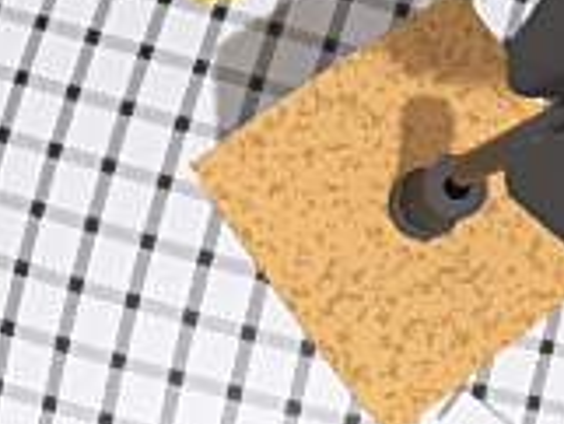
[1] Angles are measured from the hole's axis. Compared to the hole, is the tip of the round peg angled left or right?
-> Left.

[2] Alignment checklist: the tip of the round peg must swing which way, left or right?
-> right

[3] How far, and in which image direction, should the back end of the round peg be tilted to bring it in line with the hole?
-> 2° to the left

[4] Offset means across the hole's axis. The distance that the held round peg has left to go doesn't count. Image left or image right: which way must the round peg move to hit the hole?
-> Image right

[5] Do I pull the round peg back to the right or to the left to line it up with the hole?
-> right

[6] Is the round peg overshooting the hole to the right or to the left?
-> left
